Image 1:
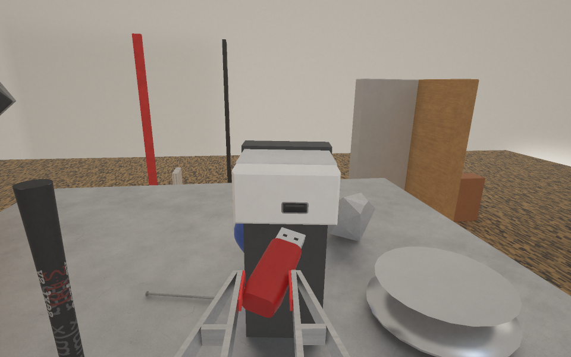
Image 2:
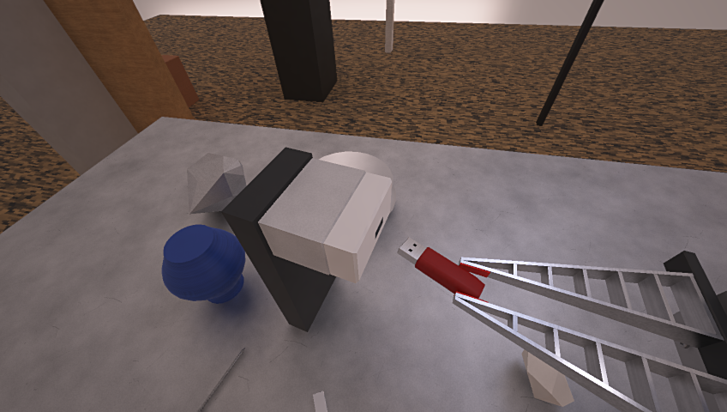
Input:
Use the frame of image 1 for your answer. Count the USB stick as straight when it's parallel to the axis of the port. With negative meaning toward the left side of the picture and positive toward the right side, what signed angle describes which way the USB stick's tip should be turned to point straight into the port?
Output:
-16°
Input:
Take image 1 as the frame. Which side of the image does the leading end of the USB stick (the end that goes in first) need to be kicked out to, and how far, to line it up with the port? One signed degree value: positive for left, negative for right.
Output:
16°
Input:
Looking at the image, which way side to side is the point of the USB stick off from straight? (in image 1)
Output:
Right
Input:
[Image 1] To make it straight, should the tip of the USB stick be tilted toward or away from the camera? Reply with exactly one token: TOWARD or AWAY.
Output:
AWAY
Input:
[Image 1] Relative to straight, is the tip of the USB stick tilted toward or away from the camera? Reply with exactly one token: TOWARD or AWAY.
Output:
TOWARD
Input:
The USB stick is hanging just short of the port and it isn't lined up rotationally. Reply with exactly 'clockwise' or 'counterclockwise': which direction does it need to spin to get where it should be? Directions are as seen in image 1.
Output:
counterclockwise
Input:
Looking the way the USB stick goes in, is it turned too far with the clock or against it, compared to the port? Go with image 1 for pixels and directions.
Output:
With it
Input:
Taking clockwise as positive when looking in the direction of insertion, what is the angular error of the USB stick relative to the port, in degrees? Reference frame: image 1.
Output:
11°
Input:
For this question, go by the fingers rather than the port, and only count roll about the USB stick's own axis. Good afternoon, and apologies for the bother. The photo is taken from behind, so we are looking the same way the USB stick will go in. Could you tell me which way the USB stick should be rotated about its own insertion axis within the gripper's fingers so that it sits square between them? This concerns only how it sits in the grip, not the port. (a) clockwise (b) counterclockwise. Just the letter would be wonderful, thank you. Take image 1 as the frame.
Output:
b
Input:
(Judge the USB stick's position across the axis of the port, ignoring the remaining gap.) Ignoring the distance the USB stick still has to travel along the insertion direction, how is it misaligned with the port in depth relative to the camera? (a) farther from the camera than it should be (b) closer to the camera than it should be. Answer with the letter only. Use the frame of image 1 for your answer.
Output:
a
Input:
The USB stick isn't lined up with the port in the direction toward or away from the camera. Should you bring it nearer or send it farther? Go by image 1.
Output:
Nearer
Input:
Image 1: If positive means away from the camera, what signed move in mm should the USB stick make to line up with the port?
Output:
-7.4 mm
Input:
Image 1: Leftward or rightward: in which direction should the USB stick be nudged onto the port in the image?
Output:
Rightward
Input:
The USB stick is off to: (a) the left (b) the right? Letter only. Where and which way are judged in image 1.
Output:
a
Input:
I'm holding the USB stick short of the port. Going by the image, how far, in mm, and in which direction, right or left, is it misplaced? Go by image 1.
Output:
1.6 mm, left
